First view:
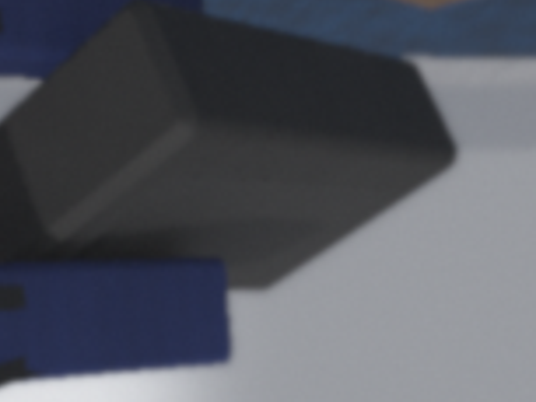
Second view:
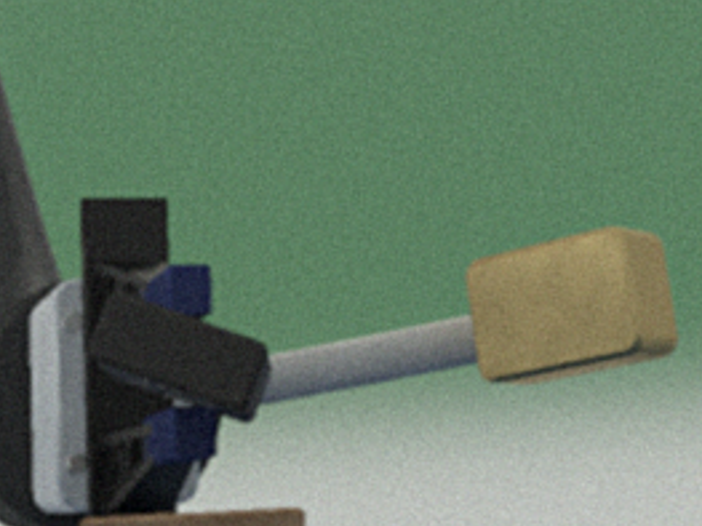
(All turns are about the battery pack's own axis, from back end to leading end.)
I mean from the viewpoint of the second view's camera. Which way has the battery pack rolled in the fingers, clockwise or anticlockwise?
Clockwise

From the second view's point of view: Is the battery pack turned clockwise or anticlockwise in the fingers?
Clockwise

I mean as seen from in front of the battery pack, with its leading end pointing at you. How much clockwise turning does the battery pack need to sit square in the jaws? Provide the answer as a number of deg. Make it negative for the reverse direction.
-22

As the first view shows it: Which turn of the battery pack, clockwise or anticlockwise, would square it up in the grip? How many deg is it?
22° clockwise
